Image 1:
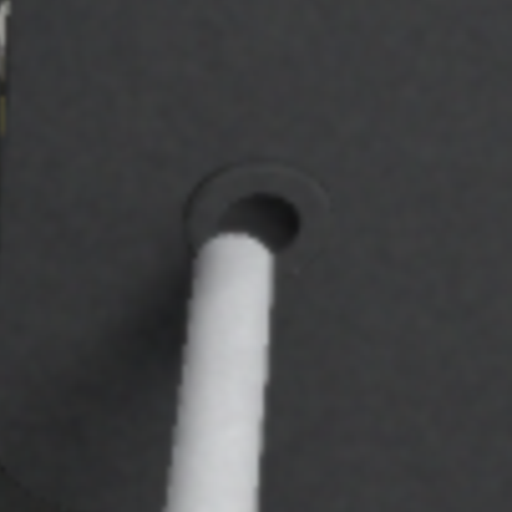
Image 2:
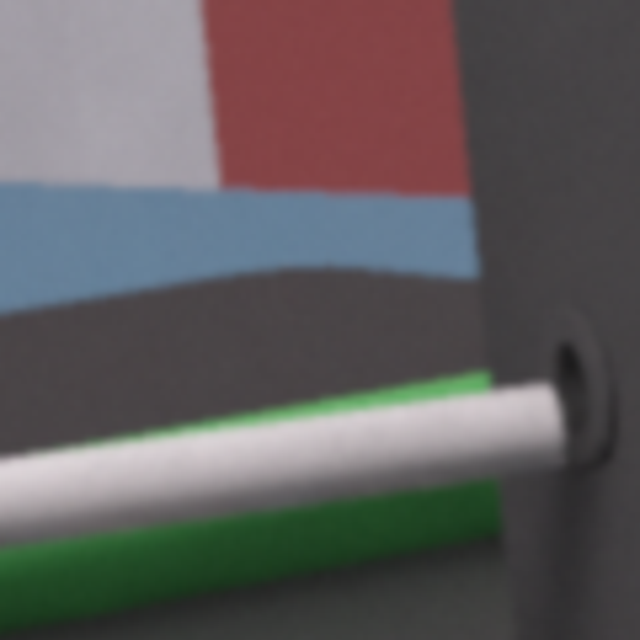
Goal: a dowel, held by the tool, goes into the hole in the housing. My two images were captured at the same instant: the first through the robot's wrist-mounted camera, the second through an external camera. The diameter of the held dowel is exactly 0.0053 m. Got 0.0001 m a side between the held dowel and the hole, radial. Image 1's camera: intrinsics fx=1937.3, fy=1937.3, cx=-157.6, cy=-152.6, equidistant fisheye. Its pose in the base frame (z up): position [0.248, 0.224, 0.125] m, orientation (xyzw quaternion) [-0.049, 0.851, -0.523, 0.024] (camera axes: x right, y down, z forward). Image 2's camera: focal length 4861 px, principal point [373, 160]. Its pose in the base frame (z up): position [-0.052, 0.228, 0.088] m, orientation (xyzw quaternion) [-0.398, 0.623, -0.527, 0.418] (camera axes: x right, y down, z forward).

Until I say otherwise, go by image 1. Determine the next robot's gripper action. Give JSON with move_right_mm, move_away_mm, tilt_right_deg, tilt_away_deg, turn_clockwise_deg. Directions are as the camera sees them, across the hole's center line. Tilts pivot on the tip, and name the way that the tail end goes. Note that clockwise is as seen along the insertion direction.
{"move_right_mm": 1.9, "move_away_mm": -2.1, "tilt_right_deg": 6, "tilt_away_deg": 1, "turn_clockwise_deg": 0}
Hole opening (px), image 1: [259, 228]
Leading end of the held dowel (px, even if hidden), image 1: [234, 258]
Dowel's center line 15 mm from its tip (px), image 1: [221, 405]
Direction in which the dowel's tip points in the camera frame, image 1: [0.22, -0.44, 0.87]
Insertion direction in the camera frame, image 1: [0.11, -0.45, 0.89]
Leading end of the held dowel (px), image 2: [560, 425]
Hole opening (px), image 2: [570, 388]
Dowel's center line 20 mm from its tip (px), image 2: [252, 469]
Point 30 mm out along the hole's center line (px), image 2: [114, 458]
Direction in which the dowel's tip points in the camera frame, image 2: [0.97, -0.12, 0.22]
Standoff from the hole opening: 0.4 mm
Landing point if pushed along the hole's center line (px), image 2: [566, 424]
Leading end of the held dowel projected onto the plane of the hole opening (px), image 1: [234, 255]
